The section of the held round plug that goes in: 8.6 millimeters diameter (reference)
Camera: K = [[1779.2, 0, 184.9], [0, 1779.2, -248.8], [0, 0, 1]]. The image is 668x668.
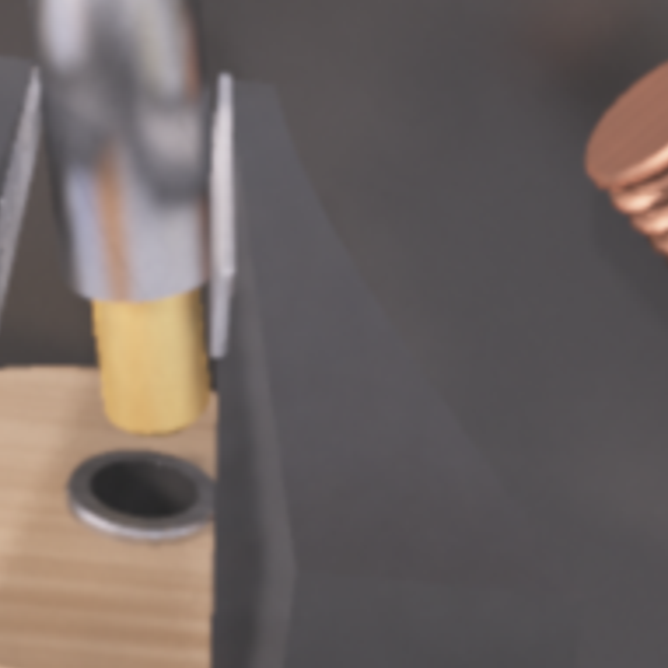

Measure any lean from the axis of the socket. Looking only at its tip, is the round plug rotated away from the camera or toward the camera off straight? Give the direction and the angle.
Away from the camera, 5°

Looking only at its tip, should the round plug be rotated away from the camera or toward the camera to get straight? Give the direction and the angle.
Toward the camera, 5°

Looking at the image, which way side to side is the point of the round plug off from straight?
Right

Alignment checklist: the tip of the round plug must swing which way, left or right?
left

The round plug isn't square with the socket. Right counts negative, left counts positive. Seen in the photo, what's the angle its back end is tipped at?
11°

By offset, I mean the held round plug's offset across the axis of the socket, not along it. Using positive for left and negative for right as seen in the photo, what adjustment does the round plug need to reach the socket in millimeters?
+0.6 mm

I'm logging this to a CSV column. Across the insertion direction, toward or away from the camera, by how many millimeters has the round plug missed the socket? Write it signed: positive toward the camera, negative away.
-1.4
